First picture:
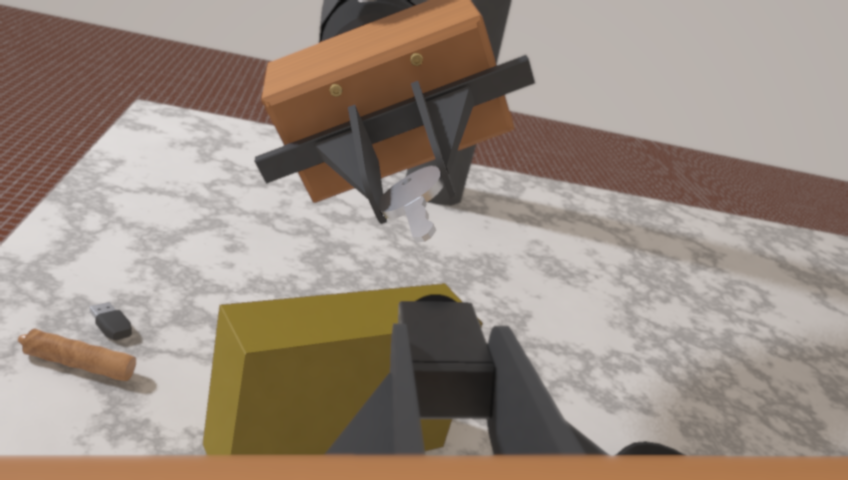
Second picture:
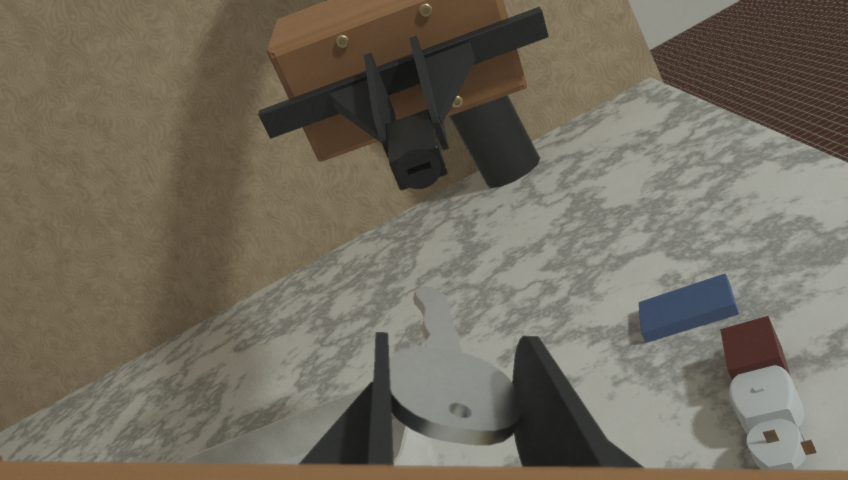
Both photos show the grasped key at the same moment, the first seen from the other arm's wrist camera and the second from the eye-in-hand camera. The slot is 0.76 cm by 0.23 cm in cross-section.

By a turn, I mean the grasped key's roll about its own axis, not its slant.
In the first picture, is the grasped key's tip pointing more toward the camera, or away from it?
toward
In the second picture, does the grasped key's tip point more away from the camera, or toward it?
away
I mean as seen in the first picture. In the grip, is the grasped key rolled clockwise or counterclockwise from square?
counterclockwise
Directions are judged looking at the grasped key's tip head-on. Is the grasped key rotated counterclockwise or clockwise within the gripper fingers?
counterclockwise
